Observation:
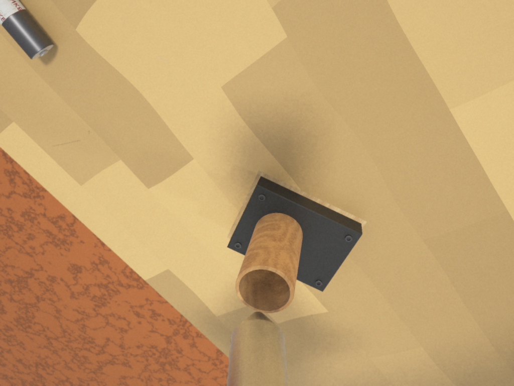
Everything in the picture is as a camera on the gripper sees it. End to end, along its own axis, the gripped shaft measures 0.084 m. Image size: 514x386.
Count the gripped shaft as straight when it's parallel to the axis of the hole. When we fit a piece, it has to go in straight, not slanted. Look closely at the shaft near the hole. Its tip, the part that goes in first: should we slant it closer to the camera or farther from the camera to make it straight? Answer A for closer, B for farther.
A

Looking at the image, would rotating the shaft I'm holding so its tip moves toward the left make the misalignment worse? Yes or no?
Yes

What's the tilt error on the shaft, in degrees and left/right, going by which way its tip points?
10° left
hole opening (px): (264,290)
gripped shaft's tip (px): (257,316)
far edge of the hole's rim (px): (259,309)
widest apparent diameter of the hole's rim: 52 px
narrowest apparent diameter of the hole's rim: 40 px
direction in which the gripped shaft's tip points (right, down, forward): [0.01, -0.44, 0.90]
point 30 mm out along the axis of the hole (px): (251,339)
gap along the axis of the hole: 17.0 mm
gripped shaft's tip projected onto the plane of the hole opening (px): (264,290)
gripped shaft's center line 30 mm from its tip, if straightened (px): (243,375)
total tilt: 10°
